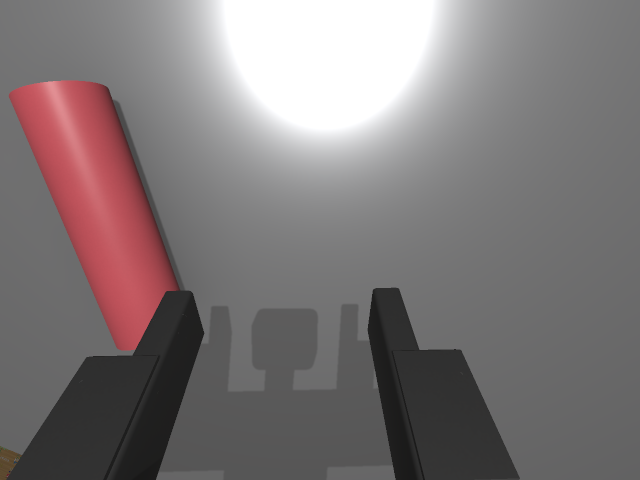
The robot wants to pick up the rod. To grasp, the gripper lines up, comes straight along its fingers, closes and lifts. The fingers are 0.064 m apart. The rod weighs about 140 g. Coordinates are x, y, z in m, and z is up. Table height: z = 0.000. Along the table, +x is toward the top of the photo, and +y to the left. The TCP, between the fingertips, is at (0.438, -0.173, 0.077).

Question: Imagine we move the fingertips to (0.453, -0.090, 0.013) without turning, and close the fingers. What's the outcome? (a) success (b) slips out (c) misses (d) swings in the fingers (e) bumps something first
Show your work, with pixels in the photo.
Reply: Open fingertips: (80, 236) and (199, 235)
Their height above the table: 0.013 m
Way in: clear.
The fingers overlap it by 0.031 m from their tips.
Width at the pads: 0.044 m
Once gripped, the pads press on it about 5° from head-on.
Weight: about 140 g
Center of mass: (112, 222)
The pads can hold that.
Answer: a

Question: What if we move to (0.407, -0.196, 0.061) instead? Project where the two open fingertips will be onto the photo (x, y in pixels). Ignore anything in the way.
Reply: (269, 360) and (411, 358)

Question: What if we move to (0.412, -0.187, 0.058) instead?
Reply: (248, 347) and (389, 344)

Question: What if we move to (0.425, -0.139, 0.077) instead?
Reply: (110, 346) and (279, 343)
